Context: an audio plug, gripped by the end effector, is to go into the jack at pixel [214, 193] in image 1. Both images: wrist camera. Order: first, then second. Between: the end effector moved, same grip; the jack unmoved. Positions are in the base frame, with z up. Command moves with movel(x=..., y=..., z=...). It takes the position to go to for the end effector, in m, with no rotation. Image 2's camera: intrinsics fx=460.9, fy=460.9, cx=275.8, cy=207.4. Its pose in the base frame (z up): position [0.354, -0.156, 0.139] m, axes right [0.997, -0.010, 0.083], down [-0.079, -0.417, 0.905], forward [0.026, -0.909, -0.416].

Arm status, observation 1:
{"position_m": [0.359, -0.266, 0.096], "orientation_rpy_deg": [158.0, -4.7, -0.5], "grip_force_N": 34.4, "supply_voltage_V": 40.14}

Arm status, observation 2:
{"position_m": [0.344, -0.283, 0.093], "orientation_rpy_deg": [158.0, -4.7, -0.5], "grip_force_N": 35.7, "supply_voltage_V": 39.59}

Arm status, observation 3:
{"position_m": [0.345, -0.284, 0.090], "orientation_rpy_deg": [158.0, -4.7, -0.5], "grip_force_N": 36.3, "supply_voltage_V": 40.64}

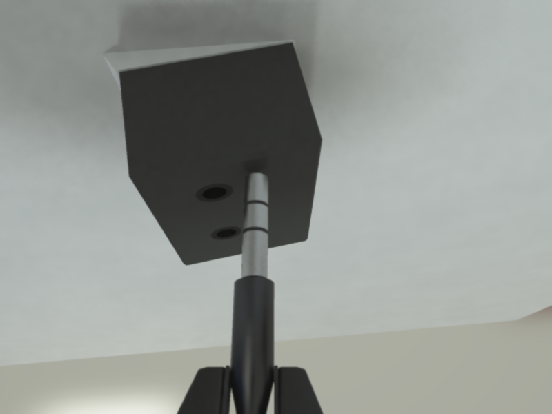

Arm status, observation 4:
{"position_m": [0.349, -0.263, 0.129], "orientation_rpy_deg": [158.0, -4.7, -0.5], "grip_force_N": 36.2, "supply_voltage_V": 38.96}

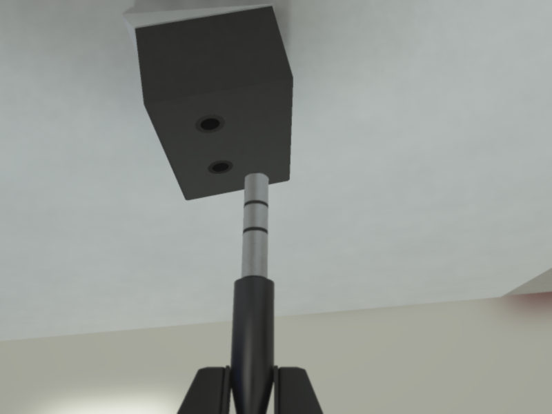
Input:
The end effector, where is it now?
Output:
[0.349, -0.263, 0.129]
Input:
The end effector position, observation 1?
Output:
[0.359, -0.266, 0.096]
